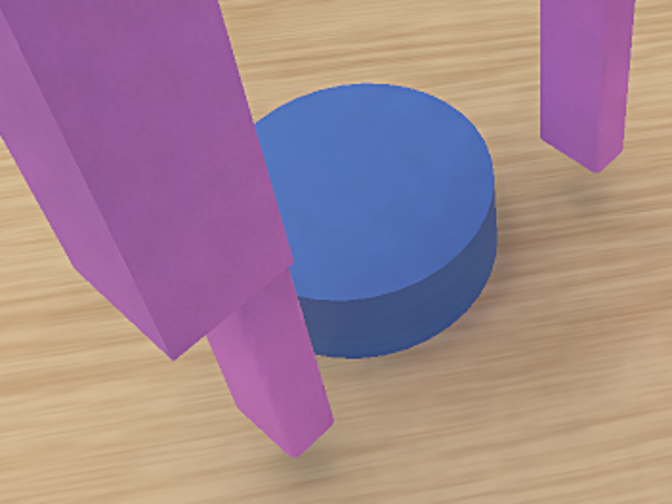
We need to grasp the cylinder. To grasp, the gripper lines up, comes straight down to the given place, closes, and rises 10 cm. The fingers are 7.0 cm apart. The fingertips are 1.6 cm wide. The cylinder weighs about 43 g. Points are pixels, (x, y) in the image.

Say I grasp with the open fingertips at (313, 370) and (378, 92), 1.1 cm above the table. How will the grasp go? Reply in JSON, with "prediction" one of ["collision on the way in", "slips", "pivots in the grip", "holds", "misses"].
{"prediction": "holds"}
